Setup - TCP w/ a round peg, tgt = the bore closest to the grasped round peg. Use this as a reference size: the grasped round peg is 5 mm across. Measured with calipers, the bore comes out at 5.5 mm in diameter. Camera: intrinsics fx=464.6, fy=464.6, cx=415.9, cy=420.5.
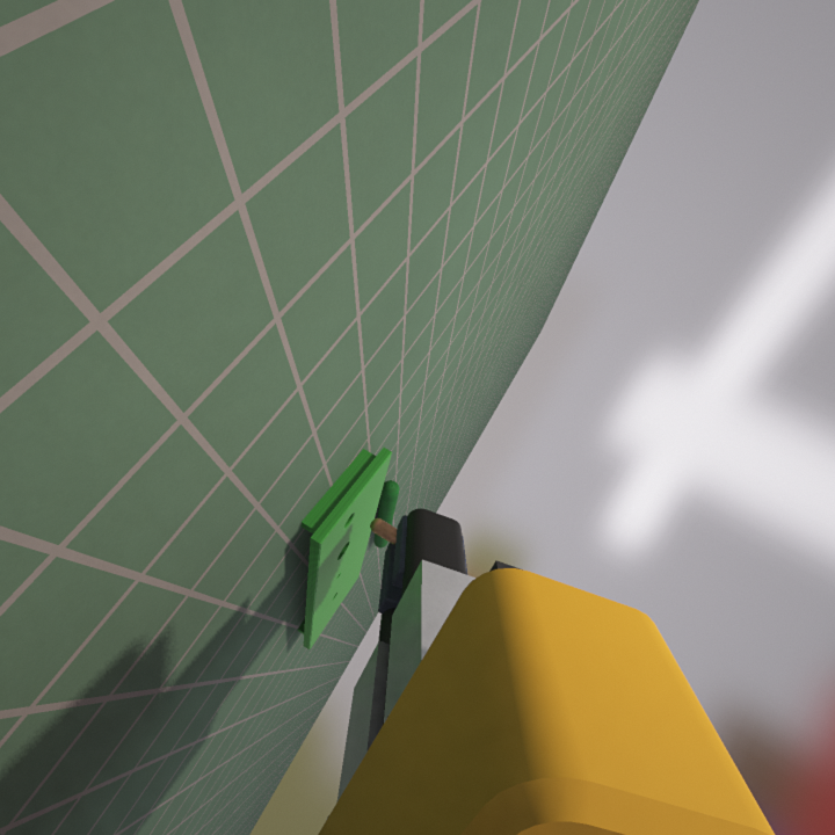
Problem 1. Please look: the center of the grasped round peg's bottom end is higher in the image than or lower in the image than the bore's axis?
Higher

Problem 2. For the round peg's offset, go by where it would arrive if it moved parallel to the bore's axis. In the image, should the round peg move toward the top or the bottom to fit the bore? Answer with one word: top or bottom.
bottom
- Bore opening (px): (349, 520)
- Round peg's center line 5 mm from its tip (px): (383, 529)
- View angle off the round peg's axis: 81°
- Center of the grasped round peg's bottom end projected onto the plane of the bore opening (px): (356, 512)
